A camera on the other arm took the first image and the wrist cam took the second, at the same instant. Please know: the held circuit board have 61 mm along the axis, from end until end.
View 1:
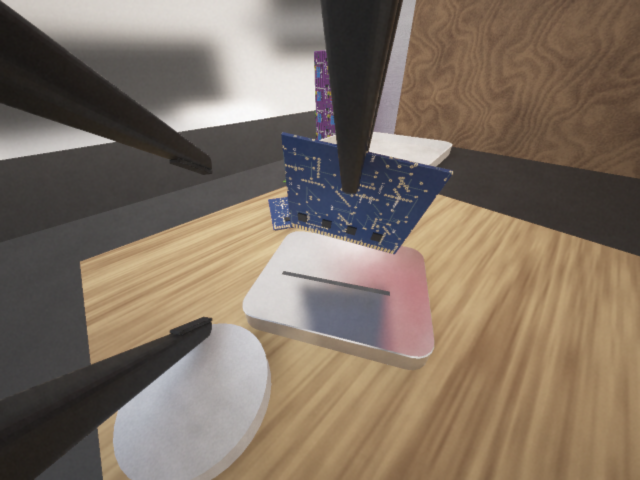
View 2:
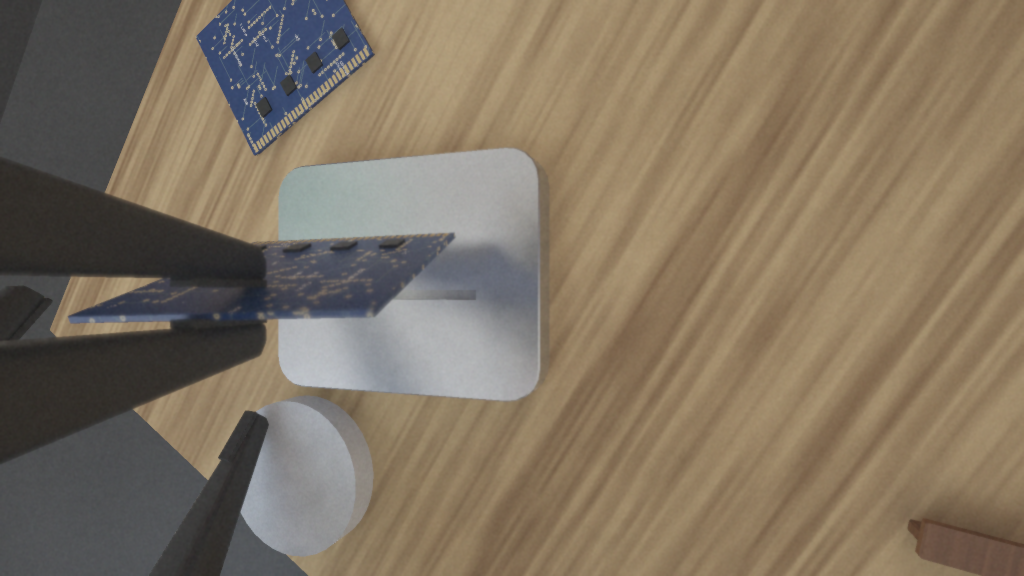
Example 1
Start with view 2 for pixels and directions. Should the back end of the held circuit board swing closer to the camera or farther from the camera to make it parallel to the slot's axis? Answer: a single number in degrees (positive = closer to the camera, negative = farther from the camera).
-11
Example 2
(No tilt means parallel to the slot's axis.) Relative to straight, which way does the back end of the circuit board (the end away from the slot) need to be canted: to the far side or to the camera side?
Far side
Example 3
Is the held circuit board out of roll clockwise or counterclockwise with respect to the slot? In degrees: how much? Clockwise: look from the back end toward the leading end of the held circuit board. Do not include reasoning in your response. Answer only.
0°
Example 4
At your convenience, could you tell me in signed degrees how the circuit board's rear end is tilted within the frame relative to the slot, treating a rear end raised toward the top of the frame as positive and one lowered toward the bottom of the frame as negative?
-18°
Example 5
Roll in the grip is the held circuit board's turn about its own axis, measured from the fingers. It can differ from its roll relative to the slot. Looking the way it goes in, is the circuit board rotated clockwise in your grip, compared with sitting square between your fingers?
No
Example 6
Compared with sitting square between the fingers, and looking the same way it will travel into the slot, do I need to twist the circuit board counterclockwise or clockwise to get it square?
clockwise
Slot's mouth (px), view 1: (333,282)
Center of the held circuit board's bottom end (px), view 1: (341,239)
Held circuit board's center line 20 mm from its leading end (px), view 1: (346,219)
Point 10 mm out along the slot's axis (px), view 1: (333,270)
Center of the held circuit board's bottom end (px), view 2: (352,239)
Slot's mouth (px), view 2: (386,294)
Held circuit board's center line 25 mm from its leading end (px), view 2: (310,263)
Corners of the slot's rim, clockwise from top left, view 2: (307,289), (475,289), (475,299), (307,298)
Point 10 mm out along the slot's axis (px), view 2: (369,294)
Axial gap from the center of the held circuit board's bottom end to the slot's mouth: 20 mm
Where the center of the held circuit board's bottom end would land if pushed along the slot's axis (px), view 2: (388,245)
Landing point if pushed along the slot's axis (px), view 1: (340,264)
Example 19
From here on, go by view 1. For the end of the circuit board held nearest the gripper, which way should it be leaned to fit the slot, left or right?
left
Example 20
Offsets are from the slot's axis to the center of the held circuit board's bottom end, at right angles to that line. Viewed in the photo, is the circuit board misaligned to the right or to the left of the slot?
Right
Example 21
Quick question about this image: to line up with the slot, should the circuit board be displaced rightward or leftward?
It should be displaced leftward.
